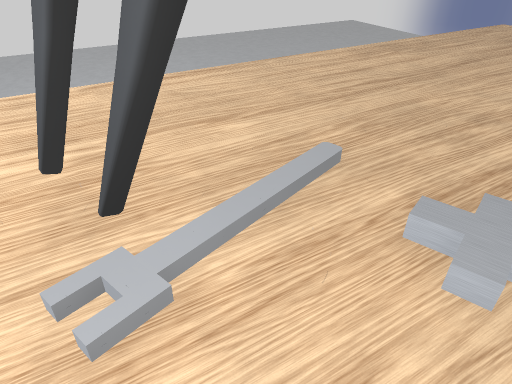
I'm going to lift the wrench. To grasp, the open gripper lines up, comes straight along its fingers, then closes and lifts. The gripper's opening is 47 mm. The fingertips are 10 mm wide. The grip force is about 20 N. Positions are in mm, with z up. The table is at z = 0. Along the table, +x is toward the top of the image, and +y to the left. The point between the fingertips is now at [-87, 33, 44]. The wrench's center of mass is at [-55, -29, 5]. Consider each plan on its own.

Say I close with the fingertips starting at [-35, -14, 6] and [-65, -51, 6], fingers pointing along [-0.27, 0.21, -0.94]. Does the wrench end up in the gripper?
Yes.

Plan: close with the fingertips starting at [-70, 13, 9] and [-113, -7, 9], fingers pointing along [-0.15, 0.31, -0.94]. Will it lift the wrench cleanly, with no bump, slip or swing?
No.

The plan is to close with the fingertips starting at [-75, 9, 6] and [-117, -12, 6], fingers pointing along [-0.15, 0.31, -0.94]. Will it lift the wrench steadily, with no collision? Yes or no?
No

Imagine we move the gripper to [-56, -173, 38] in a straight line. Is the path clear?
Yes

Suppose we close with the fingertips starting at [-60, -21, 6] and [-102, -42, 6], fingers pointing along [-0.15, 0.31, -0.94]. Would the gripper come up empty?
Yes.

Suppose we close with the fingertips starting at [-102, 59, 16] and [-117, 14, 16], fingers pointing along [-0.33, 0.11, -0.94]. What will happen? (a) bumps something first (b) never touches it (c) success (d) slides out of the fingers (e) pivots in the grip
b
